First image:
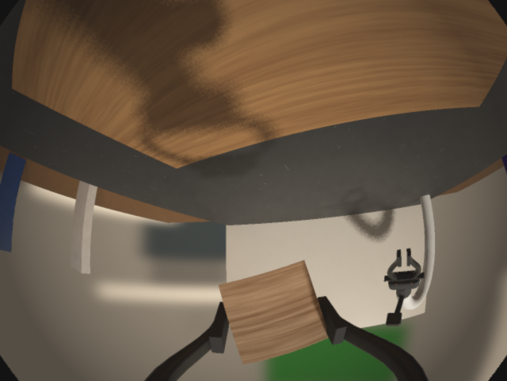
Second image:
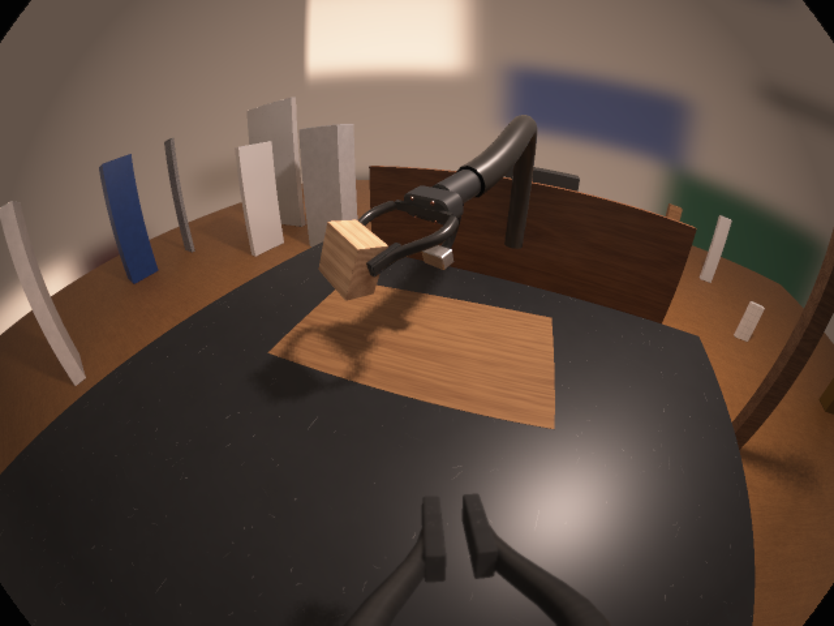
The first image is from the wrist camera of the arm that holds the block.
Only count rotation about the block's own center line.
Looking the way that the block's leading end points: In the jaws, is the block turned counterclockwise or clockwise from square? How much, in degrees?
14.9° counterclockwise

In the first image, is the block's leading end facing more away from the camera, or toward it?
away

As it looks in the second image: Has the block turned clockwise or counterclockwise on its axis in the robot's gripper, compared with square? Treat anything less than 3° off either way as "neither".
clockwise

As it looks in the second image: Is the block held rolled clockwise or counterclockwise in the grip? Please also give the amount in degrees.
14.9° clockwise
